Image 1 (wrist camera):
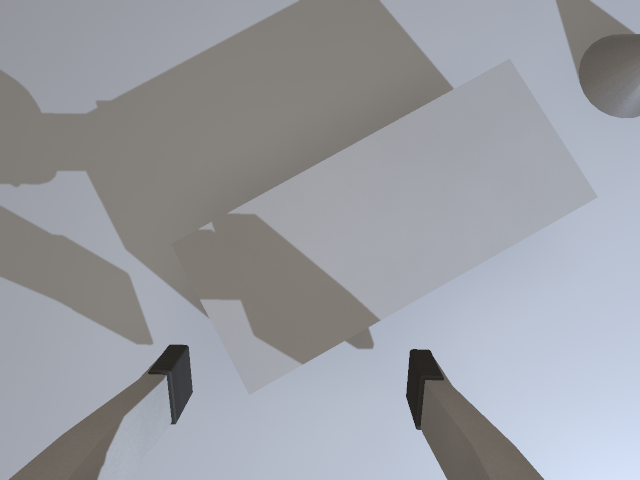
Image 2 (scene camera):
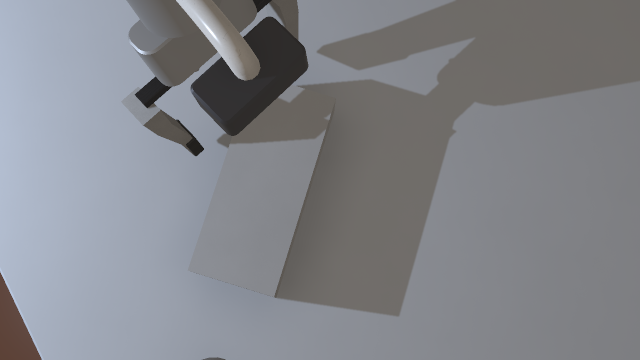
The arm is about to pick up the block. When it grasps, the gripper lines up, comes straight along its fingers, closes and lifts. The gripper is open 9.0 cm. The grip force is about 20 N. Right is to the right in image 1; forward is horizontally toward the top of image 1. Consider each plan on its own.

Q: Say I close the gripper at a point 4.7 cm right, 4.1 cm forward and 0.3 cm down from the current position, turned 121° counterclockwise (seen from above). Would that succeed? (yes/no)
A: no

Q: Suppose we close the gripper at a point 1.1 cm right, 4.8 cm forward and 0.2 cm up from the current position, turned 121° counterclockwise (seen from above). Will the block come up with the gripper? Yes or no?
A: Yes

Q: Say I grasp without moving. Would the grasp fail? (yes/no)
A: yes

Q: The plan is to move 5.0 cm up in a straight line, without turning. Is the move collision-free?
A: Yes

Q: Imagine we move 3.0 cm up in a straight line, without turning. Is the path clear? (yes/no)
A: yes

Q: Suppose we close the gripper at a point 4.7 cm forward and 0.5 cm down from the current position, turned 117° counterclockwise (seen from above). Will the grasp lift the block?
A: Yes

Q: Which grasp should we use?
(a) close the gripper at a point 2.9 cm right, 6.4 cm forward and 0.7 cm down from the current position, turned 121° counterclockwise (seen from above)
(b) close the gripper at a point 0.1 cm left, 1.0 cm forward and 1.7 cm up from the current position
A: (a)

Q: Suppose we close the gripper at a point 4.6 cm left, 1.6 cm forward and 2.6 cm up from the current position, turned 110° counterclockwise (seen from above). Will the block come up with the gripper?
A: No

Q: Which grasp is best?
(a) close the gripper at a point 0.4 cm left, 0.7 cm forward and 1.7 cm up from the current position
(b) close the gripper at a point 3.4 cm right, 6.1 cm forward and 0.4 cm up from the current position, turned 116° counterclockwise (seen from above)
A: (b)

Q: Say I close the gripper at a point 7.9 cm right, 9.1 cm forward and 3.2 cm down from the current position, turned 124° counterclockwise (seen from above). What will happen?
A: A finger hits the table on the way in.

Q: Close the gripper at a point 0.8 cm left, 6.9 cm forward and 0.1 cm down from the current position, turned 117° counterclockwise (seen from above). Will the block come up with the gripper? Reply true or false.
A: false

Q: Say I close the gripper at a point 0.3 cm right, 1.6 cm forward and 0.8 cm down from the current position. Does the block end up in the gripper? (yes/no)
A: no

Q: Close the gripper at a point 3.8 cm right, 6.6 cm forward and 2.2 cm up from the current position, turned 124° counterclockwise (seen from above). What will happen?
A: It's held firmly, and lifts cleanly.

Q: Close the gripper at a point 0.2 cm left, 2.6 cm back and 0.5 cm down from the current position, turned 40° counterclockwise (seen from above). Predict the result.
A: The fingers miss it, and close on air.
